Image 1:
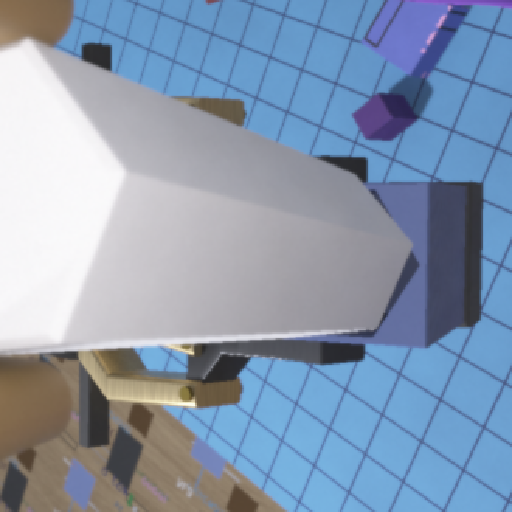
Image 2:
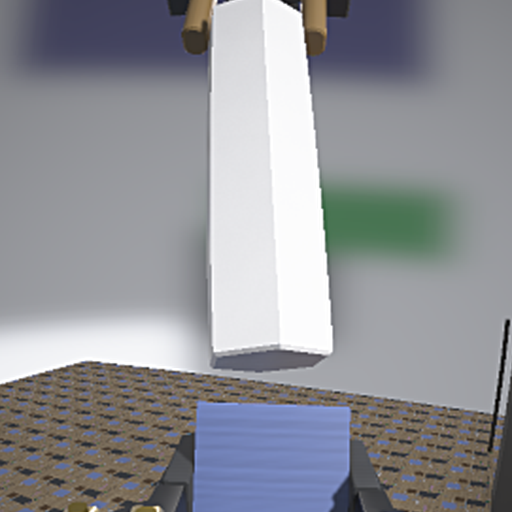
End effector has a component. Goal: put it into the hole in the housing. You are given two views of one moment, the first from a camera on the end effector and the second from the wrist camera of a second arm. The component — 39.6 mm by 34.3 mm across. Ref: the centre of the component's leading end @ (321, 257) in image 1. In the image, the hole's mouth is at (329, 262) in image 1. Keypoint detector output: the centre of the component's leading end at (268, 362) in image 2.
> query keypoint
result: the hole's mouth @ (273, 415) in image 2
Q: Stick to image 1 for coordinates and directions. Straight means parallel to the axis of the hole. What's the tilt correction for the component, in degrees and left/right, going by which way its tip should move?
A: 2° left

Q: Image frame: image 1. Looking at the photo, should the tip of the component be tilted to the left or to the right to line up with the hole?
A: To the left.

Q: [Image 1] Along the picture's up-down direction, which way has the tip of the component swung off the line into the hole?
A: Downward

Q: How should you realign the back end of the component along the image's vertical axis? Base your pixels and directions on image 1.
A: Tilt it down

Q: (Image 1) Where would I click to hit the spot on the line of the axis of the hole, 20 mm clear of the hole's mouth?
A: (308, 266)

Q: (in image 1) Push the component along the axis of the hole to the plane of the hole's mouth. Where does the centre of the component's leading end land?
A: (338, 254)

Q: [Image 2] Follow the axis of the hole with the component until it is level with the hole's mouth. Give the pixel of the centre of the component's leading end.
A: (266, 415)

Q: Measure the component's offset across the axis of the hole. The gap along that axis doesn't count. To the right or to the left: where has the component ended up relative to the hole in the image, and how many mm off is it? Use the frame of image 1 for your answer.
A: To the right, 2 mm

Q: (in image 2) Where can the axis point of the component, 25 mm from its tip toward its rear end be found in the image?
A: (264, 283)

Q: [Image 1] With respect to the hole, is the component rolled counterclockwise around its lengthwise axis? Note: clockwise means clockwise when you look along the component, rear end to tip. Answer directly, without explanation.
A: Yes

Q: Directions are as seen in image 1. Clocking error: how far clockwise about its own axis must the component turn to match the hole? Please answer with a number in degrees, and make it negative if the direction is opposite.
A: +10

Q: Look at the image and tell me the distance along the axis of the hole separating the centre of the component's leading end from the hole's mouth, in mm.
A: 16

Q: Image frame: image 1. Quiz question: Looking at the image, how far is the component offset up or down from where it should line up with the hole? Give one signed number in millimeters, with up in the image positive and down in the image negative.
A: +2 mm

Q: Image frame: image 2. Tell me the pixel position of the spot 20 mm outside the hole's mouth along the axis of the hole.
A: (275, 348)
